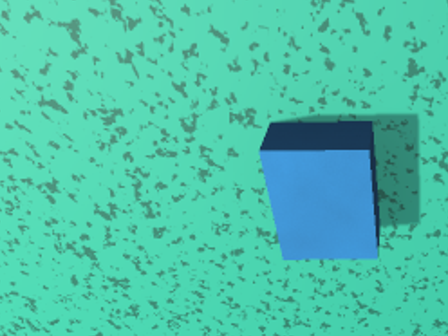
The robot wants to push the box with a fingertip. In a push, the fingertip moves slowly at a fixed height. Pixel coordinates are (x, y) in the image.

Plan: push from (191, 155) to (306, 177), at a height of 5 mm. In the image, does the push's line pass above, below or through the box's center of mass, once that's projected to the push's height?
Through it

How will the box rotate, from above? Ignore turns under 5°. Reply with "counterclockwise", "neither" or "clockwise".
neither
